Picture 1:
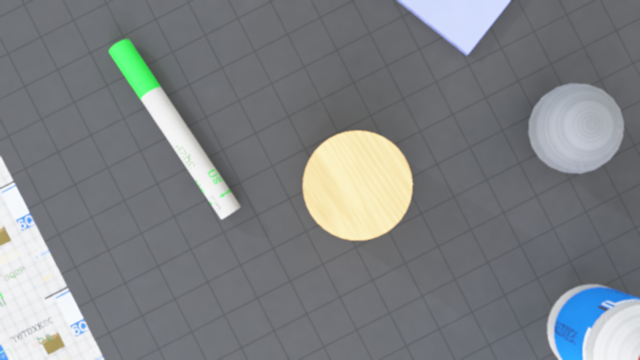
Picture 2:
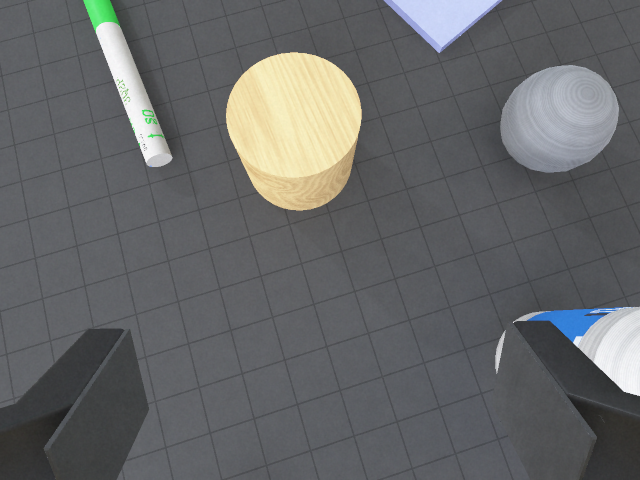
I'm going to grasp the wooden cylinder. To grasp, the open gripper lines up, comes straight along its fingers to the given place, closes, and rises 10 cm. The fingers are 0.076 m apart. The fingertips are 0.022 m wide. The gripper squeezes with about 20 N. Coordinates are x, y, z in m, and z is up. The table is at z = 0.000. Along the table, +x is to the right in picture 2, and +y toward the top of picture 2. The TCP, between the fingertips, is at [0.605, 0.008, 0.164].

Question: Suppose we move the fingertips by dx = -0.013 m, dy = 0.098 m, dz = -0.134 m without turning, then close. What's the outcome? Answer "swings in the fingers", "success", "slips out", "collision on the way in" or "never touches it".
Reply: success

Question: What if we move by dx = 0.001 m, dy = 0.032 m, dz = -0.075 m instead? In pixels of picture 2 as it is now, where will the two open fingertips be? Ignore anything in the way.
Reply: [226, 267] and [416, 263]

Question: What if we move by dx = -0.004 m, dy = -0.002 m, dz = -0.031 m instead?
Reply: [171, 364] and [437, 359]

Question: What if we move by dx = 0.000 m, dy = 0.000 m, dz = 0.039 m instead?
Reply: [4, 407] and [634, 395]

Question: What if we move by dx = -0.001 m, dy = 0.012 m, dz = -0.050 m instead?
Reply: [204, 317] and [431, 312]
